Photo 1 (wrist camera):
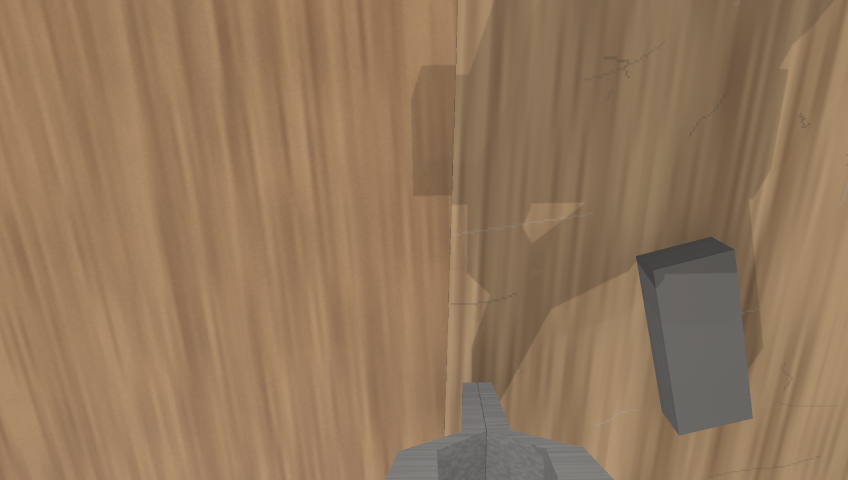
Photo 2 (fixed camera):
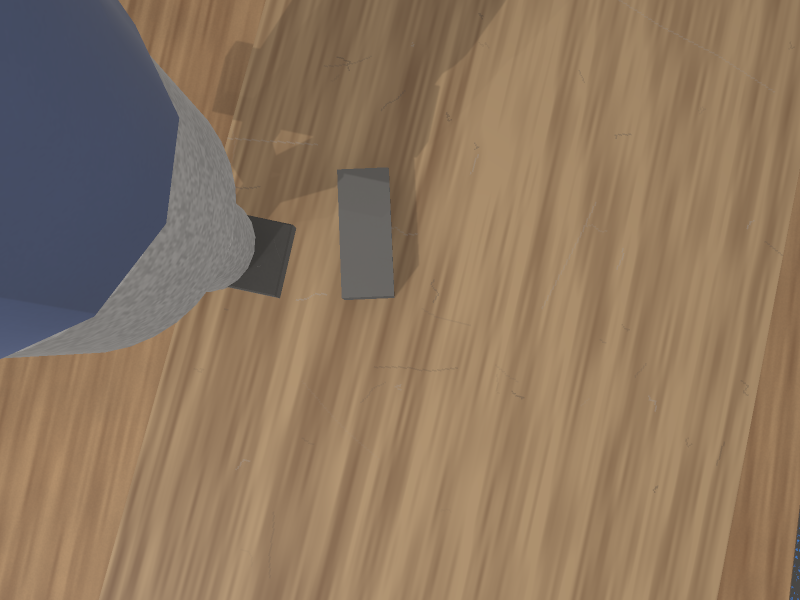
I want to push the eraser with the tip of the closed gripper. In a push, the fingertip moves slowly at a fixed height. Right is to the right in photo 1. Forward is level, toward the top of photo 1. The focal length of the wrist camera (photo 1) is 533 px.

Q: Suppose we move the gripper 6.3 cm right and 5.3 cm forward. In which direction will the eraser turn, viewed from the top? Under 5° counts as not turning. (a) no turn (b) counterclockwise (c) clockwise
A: c

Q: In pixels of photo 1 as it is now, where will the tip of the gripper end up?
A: (723, 236)

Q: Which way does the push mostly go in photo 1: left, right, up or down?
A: right

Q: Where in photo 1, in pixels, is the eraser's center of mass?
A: (694, 338)
